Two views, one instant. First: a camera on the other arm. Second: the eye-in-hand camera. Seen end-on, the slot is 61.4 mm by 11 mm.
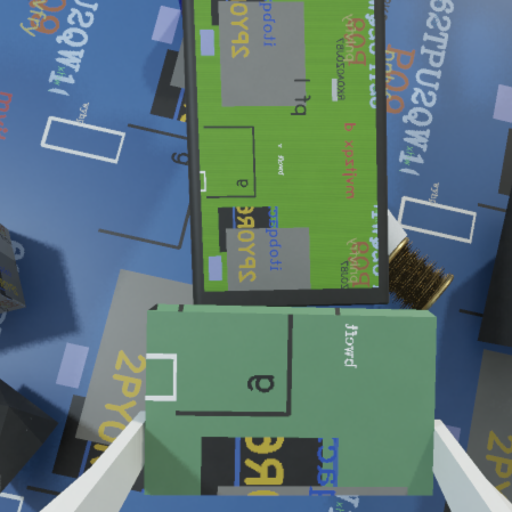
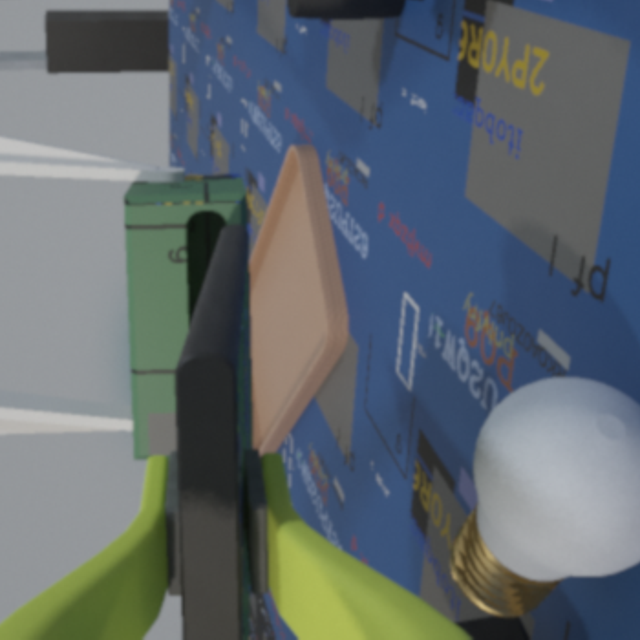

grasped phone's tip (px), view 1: (292, 306)
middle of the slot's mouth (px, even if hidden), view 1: (286, 310)
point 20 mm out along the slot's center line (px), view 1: (287, 240)
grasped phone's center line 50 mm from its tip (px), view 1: (287, 134)
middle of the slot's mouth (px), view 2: (209, 326)
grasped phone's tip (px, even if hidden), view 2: (237, 334)
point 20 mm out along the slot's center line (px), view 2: (209, 348)
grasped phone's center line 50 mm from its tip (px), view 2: (231, 390)
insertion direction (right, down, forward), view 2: [0.00, -0.14, 0.99]
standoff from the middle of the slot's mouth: 1.6 mm
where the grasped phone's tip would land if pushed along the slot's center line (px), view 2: (236, 332)
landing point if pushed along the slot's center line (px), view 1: (292, 312)
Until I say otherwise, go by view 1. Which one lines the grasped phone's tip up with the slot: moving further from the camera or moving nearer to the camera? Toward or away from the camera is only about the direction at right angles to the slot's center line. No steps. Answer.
nearer
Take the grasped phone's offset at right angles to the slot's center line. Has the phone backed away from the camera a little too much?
Yes
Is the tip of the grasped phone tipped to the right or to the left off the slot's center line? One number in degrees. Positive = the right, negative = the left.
3
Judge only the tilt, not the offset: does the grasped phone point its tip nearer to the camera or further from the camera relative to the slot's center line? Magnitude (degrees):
further, 3°
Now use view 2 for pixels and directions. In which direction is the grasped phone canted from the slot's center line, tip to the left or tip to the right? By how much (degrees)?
right, 3°
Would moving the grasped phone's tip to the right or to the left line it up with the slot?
left
